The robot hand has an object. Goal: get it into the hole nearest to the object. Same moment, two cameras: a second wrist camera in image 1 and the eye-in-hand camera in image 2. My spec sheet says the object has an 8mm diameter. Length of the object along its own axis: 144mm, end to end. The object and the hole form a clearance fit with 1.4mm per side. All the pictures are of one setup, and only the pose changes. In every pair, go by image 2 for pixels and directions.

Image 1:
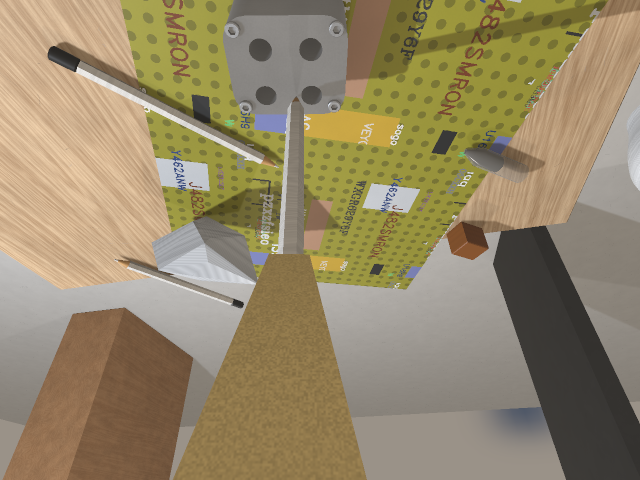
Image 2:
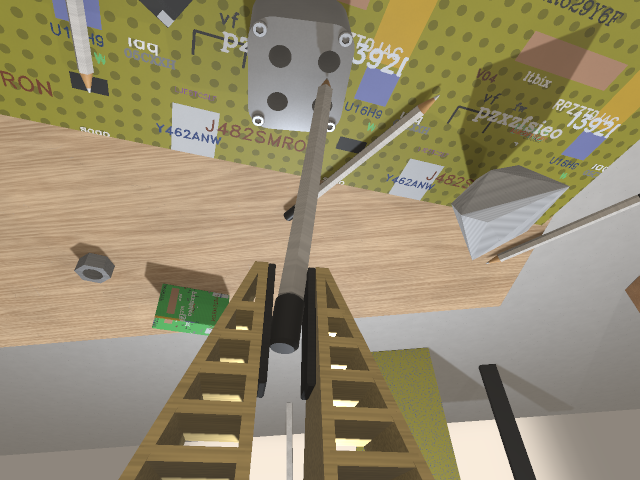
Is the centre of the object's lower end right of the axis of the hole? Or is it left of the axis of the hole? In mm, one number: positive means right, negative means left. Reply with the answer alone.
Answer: -2.1
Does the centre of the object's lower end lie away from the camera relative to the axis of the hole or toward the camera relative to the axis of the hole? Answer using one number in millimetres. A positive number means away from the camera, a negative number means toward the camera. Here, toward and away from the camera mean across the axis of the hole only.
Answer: 7.8
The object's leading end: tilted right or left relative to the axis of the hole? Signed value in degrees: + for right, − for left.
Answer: 8
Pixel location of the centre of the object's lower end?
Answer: (327, 78)
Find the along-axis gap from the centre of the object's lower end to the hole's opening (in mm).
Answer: 0.8

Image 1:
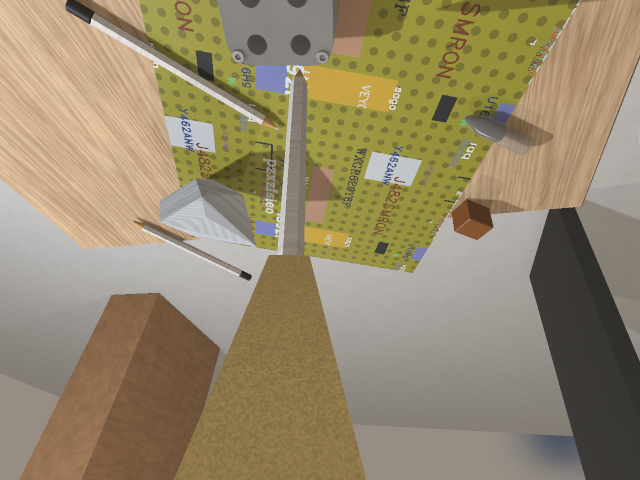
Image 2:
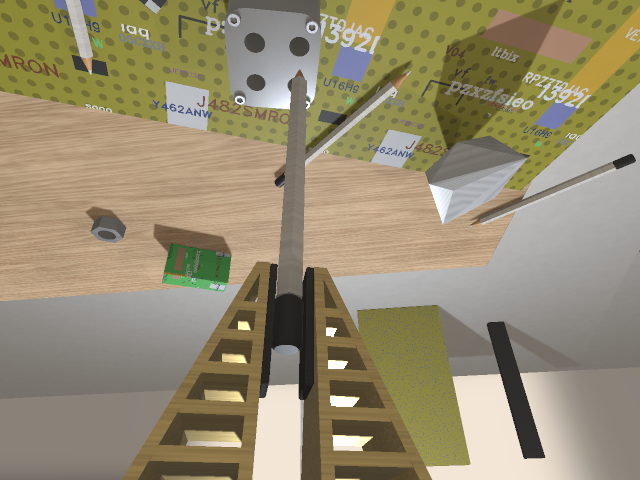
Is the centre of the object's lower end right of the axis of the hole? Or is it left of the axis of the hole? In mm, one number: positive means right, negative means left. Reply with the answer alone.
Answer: 0.3
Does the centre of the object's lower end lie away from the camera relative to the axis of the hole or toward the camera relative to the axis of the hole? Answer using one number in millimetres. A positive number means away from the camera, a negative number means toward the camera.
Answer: -2.9
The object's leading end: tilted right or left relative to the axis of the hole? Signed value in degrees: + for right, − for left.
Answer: 1
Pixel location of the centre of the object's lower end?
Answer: (299, 69)
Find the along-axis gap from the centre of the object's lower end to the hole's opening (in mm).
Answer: 25.3

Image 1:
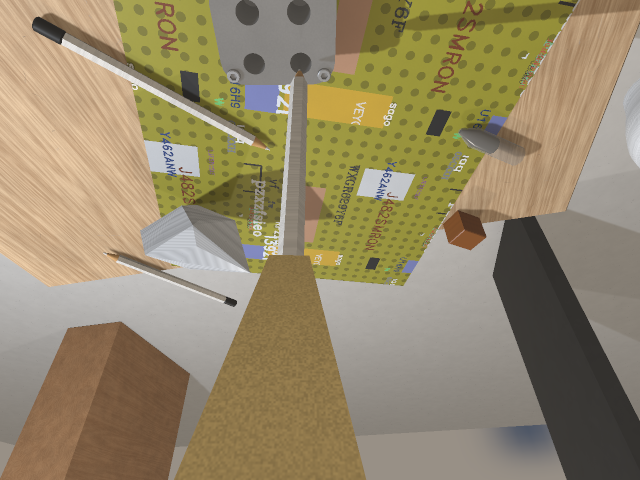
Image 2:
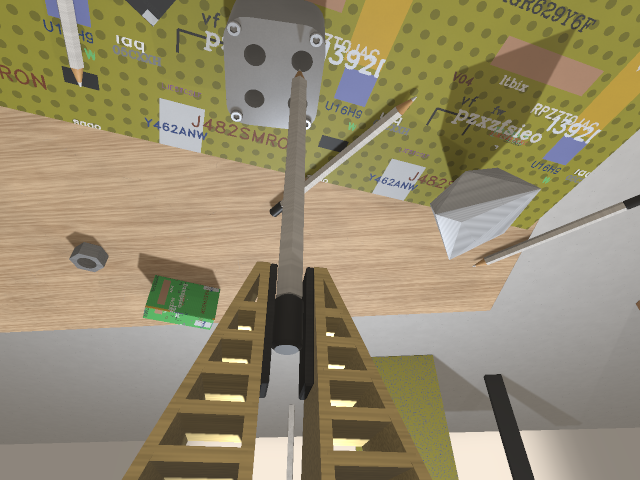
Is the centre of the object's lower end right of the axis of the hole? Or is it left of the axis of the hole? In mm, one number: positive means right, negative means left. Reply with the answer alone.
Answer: -1.0
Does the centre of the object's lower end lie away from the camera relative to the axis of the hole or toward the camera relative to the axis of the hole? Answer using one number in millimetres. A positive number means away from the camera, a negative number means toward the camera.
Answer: 0.3
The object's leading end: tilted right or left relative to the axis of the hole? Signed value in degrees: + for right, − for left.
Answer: 0
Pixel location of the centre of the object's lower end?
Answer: (299, 69)
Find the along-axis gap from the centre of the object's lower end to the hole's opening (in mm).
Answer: 8.3

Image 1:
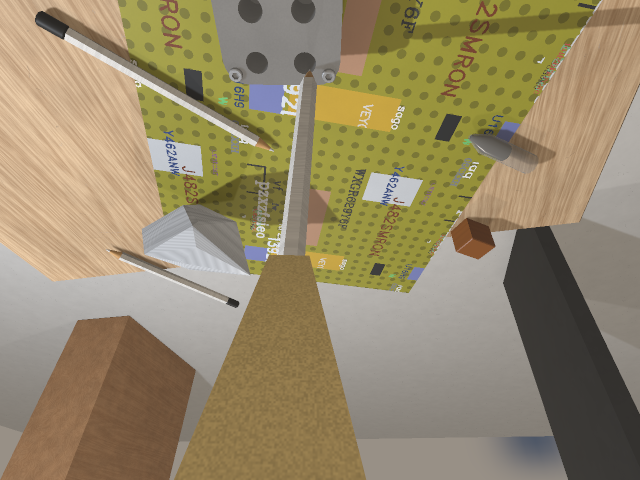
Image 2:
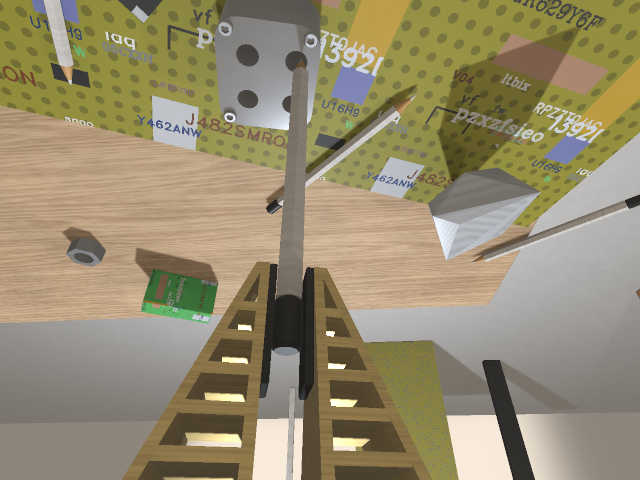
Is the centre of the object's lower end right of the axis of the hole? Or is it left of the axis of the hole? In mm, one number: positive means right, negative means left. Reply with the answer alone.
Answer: 2.3
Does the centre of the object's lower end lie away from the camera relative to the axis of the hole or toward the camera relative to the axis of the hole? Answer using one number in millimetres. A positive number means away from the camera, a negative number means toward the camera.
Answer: -2.4
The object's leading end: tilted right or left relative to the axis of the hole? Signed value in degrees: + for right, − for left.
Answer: 0
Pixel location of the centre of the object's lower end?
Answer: (301, 59)
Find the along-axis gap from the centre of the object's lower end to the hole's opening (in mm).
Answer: 2.2
